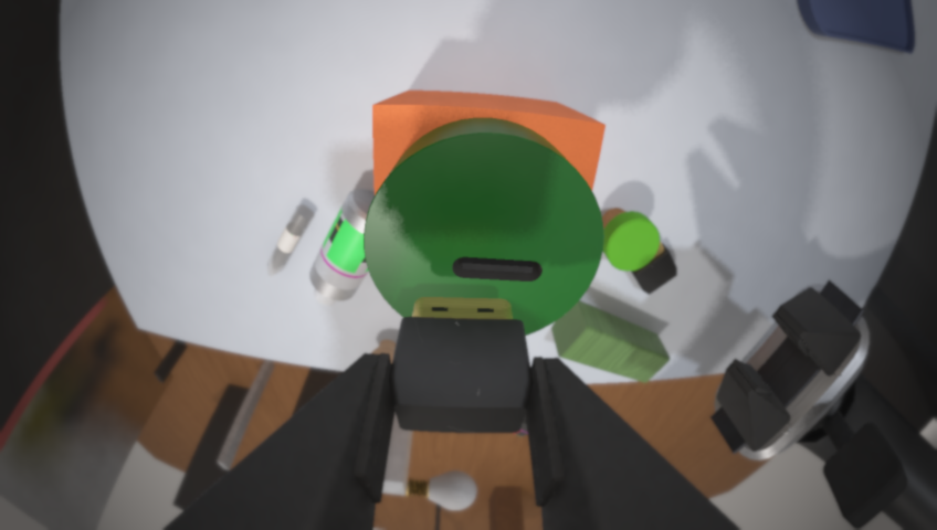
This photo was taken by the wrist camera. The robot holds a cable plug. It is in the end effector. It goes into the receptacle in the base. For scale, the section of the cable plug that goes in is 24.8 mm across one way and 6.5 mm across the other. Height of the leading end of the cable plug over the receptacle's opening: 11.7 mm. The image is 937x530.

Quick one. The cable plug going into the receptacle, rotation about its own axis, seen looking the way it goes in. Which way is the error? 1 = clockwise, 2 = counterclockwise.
2

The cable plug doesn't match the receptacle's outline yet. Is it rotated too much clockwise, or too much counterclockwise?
It's rotated too much counterclockwise.

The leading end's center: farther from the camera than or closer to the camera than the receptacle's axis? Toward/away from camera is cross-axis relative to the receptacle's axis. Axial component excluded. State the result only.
Farther

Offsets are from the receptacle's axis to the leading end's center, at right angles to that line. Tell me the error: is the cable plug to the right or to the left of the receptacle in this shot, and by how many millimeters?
To the left, 9.8 millimeters

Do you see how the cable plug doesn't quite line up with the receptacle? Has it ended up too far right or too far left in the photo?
It's ended up too far left.
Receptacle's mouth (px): (497, 269)
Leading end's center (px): (462, 306)
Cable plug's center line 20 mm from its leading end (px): (461, 368)
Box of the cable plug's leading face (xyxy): [414, 296, 510, 316]
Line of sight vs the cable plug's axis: 41°
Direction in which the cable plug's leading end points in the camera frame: [0.00, -0.56, 0.83]
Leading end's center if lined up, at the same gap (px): (501, 295)
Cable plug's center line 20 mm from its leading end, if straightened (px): (461, 366)
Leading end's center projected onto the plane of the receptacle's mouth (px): (463, 280)
